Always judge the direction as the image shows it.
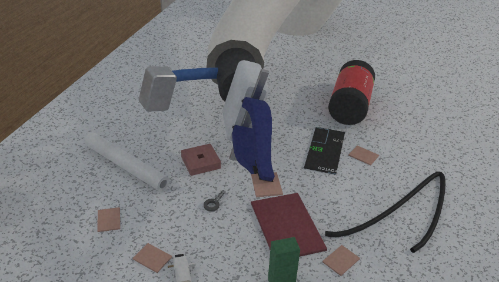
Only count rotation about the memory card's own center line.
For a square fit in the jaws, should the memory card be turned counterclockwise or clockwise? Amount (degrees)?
18 degrees clockwise
